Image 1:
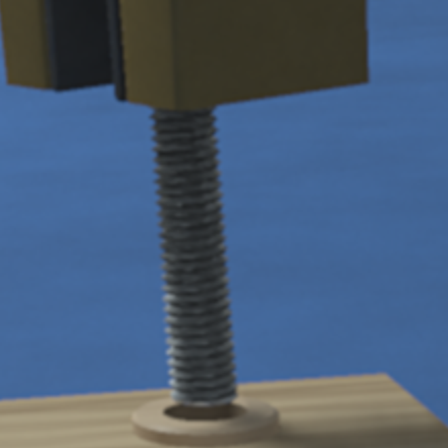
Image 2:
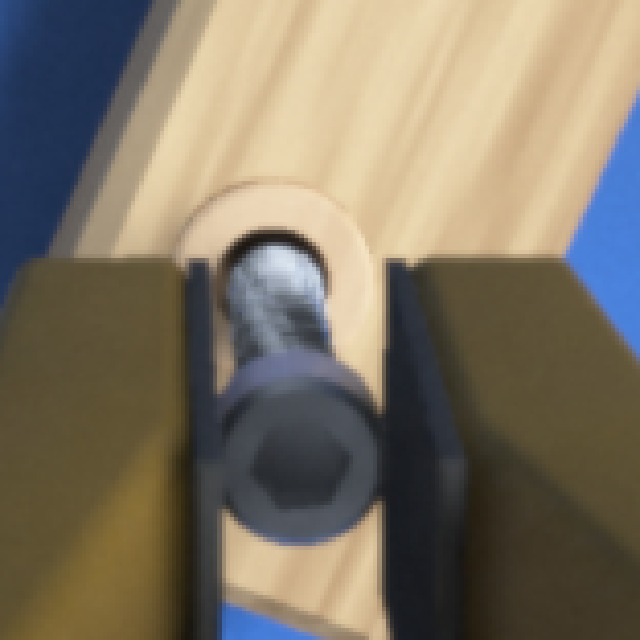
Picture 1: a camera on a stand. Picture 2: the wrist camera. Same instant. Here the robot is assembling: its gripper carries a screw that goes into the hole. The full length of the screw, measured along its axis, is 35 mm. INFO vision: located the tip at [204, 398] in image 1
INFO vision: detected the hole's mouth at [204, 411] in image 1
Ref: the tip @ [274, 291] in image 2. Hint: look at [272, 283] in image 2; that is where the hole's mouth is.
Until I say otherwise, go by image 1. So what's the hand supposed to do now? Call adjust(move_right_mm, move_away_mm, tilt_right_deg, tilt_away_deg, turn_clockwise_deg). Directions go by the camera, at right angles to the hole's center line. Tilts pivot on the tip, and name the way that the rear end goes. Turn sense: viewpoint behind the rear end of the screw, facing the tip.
adjust(-0.1, -0.2, 0, 0, 0)
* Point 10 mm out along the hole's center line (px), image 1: [196, 302]
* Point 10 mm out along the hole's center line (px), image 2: [277, 327]
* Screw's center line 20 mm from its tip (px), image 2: [288, 383]
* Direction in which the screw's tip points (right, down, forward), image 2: [-0.05, -0.24, 0.97]
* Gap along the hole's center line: 1.1 mm
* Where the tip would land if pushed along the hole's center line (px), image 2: [273, 286]
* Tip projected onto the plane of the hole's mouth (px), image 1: [205, 410]
